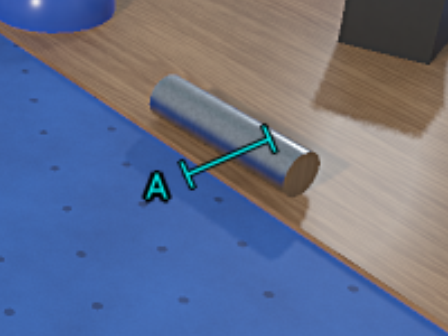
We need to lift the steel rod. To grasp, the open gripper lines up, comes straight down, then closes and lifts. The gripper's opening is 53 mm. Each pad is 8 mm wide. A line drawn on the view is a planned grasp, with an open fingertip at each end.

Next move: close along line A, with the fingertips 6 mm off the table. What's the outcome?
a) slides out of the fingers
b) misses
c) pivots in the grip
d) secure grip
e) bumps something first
d
